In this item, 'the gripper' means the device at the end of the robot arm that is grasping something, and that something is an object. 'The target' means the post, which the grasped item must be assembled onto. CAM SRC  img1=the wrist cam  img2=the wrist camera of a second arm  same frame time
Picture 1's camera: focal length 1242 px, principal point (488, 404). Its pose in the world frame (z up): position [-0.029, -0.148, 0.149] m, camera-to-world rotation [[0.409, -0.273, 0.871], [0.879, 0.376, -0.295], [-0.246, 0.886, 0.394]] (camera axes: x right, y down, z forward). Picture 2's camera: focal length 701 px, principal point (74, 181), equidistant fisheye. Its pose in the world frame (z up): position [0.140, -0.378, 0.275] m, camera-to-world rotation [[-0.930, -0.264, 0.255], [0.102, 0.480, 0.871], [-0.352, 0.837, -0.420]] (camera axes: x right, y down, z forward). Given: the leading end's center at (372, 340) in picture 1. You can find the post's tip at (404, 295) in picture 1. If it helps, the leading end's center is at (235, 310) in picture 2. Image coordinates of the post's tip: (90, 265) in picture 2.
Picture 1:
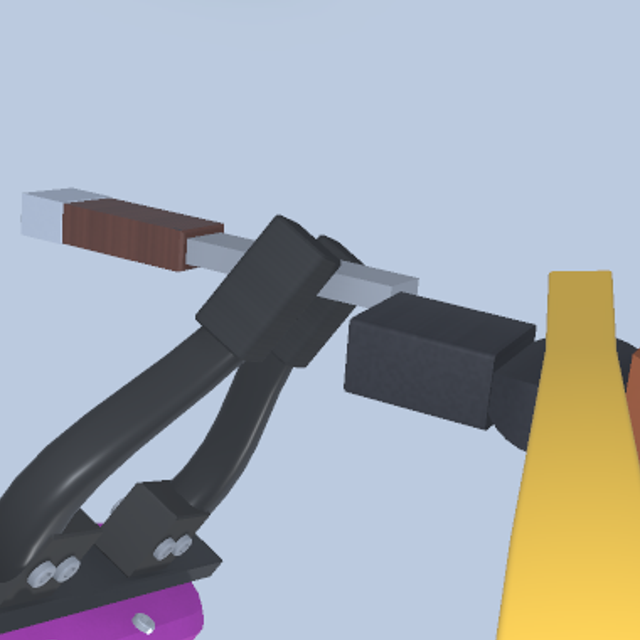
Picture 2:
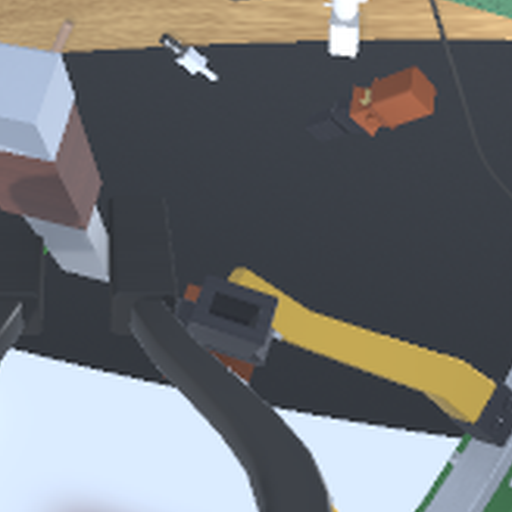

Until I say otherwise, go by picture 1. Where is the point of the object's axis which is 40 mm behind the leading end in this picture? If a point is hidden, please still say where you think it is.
(612, 402)
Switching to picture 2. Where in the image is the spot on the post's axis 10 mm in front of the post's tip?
(95, 275)
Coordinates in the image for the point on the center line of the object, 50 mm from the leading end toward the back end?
(215, 340)
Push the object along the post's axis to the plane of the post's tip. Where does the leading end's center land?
(238, 300)
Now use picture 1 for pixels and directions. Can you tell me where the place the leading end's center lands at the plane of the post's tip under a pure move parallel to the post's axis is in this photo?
(309, 324)
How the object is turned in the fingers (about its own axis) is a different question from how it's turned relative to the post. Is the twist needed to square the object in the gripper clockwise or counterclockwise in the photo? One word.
counterclockwise
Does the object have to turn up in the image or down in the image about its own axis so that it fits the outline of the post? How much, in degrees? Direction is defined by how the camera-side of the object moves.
Up, 4 degrees
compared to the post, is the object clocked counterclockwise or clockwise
counterclockwise
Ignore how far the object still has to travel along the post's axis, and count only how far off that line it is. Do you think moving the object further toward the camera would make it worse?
Yes
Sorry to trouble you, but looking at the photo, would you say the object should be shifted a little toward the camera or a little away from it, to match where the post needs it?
away
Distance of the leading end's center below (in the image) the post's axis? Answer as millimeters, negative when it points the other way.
8.7
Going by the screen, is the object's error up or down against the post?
The error is down on the screen.
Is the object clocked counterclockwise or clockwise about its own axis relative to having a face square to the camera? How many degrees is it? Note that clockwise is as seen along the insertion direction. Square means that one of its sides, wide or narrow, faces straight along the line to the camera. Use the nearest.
Counterclockwise, 22 degrees
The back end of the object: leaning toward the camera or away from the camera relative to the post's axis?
Away
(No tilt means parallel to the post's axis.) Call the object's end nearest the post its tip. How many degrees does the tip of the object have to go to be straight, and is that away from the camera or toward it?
3°, away from the camera
